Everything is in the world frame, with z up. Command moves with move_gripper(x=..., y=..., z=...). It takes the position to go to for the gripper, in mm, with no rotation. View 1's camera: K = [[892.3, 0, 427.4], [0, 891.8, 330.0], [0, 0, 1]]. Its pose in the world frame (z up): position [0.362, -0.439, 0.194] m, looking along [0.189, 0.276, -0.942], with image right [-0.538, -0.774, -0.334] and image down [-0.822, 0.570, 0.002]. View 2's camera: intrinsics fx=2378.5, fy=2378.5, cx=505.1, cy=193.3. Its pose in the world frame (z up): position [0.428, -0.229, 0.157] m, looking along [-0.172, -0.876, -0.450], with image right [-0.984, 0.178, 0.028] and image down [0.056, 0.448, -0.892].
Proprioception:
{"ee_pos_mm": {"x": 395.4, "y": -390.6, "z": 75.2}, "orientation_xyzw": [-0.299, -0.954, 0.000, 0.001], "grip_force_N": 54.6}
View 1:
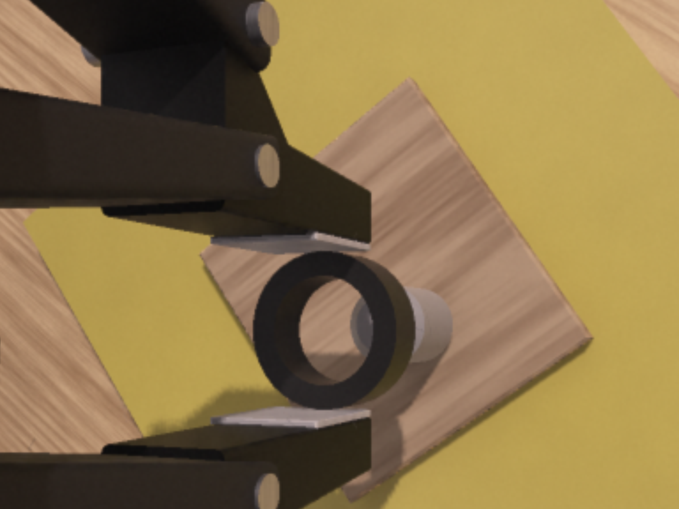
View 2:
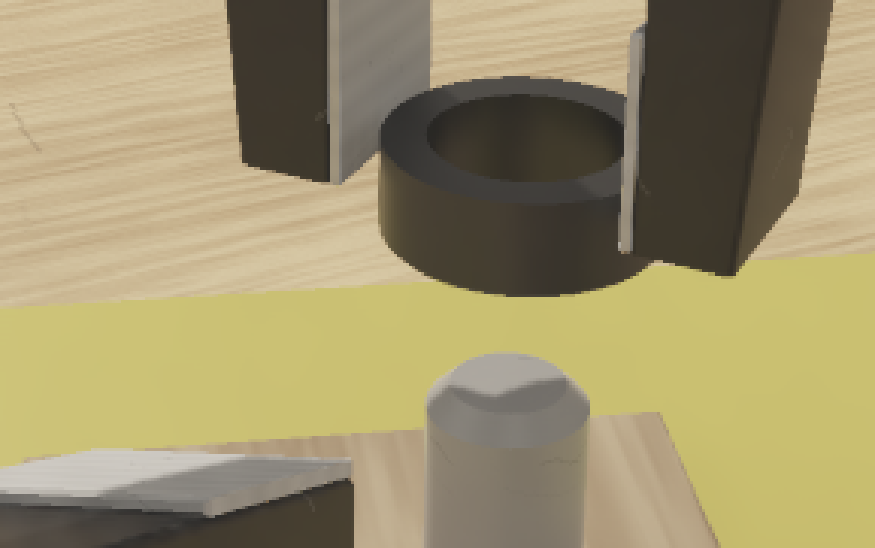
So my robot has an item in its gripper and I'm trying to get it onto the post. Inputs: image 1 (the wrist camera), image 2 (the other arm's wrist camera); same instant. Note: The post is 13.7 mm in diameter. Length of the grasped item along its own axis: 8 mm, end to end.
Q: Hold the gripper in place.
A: move_gripper(x=395.4, y=-390.6, z=75.2)
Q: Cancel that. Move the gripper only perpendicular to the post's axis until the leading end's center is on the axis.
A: move_gripper(x=396.1, y=-391.1, z=75.2)
